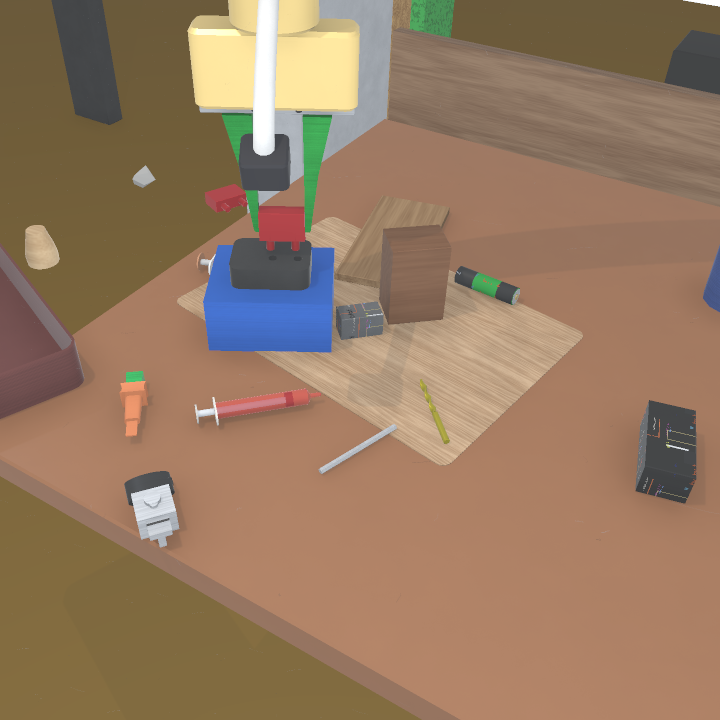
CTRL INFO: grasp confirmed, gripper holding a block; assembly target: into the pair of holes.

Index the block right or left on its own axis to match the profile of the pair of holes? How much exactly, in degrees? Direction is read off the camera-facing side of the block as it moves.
Left, 1°

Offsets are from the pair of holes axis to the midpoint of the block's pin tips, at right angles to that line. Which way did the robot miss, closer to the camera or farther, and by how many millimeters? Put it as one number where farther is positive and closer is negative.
+10.0 mm

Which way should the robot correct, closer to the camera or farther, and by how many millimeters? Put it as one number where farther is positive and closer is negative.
-10.0 mm

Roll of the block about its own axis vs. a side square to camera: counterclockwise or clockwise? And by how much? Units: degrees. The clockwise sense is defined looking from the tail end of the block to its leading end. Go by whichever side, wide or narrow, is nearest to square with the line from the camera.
Clockwise, 4°

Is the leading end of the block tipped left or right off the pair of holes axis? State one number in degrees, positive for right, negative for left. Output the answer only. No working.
0

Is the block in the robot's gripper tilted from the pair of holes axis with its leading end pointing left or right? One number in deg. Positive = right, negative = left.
0

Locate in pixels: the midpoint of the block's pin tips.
(283, 249)

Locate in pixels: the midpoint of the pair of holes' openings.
(285, 258)

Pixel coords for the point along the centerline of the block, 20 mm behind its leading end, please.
(282, 229)

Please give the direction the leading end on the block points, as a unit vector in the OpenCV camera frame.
[-0.03, 0.77, 0.64]

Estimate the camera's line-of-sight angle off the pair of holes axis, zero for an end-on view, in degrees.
57°

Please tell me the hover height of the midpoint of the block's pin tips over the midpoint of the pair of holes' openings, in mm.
3.2 mm

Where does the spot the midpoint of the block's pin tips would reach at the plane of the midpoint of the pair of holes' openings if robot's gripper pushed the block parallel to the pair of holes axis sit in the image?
(283, 252)

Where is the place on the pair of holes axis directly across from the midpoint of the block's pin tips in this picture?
(285, 255)

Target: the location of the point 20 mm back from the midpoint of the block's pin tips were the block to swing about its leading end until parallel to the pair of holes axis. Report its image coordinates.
(282, 229)

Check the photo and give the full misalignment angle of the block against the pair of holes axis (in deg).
0°
